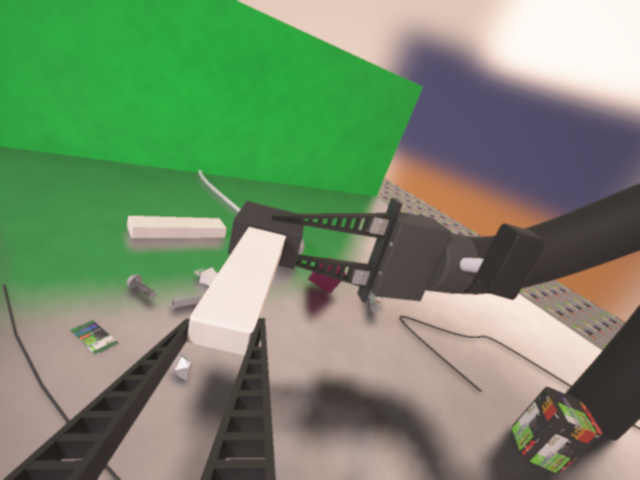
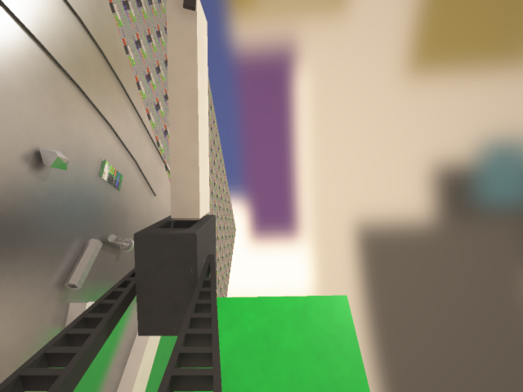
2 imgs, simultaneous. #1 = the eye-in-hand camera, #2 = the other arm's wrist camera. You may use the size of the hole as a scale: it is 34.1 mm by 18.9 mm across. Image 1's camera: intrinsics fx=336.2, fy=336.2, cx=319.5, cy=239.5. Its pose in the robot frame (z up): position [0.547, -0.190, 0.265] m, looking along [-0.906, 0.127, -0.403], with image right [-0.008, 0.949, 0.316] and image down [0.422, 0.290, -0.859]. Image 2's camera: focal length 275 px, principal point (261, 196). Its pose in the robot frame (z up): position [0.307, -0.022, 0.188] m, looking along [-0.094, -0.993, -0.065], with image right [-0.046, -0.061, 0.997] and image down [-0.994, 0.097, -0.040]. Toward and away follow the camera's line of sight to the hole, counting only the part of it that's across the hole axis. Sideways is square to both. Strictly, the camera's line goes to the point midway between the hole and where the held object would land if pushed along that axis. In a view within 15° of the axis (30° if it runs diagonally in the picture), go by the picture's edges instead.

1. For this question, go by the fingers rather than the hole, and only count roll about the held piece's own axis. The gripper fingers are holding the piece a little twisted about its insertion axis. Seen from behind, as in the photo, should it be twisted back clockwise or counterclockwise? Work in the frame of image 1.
Counterclockwise
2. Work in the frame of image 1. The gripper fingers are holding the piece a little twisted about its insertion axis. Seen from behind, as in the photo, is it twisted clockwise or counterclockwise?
Clockwise
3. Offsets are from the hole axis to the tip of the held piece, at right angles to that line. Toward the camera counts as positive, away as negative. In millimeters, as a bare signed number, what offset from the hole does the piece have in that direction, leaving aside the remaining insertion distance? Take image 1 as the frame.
7
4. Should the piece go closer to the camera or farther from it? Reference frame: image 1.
Farther
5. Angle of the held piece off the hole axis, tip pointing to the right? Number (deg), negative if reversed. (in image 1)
2
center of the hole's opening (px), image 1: (264, 245)
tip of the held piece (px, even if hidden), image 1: (265, 239)
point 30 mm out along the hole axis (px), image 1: (259, 260)
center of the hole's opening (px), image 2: (180, 222)
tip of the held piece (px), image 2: (192, 216)
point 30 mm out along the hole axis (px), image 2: (179, 176)
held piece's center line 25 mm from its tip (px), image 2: (191, 178)
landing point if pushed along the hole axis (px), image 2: (192, 222)
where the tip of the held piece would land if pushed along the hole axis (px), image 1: (266, 238)
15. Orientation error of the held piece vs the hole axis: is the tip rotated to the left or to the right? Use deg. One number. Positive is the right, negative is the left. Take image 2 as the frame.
0
